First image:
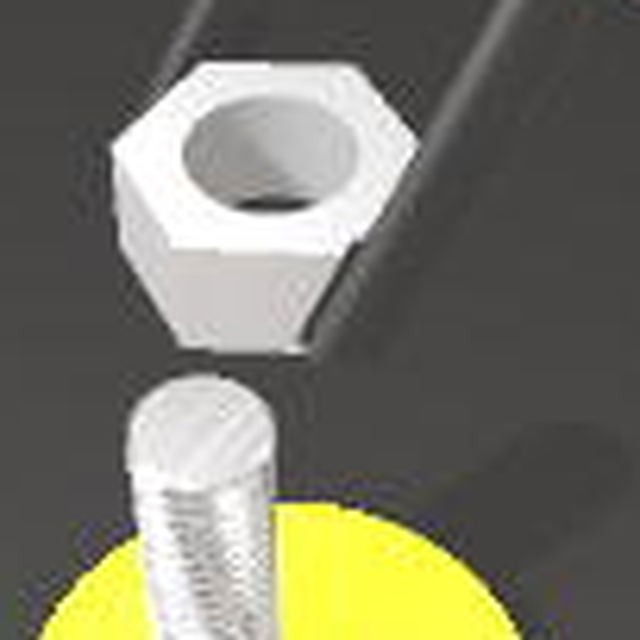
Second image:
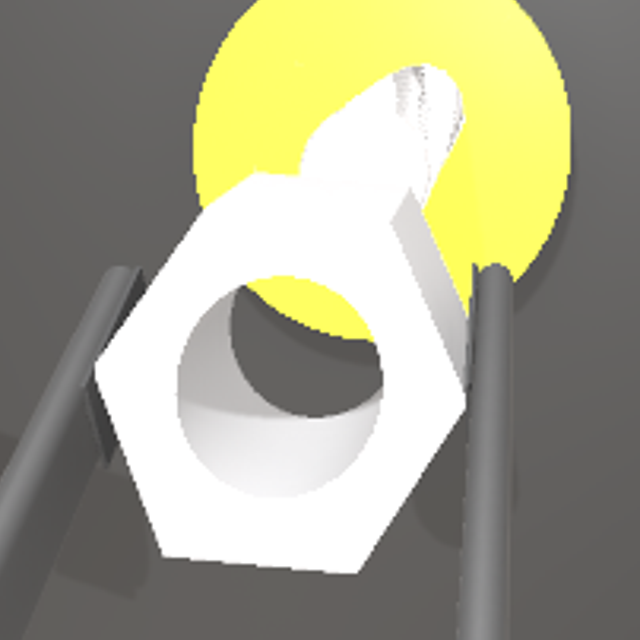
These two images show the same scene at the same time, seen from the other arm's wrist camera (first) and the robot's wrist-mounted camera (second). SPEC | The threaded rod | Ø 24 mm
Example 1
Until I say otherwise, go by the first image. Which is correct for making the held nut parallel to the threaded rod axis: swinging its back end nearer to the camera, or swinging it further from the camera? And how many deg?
0°

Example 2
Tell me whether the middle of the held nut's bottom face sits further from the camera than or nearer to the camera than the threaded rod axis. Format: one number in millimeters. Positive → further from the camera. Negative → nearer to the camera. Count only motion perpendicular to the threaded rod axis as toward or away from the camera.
6.2

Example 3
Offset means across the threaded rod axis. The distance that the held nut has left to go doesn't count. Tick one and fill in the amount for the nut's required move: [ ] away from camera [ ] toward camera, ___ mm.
Toward camera, 6.2 mm

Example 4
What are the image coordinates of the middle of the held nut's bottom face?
(271, 254)

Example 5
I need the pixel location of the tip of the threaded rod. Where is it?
(200, 428)

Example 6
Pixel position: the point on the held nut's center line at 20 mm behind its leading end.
(270, 154)

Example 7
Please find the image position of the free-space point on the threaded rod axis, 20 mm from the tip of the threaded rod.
(195, 346)

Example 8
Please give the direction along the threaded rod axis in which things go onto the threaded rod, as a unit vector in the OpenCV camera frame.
[-0.01, 0.80, 0.60]

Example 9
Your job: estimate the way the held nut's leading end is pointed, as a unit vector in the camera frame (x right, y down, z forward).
[-0.01, 0.80, 0.60]

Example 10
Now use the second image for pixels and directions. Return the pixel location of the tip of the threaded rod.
(364, 173)

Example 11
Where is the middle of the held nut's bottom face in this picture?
(318, 322)

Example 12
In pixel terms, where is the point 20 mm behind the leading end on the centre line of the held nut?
(280, 384)

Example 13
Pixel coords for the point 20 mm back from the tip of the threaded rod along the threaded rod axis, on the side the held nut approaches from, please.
(341, 200)

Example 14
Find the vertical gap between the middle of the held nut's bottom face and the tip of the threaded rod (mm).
33.0 mm

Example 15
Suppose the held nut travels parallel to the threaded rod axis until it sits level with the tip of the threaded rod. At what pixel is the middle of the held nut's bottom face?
(361, 254)

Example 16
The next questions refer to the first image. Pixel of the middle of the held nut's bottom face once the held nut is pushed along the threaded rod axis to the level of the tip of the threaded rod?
(274, 395)
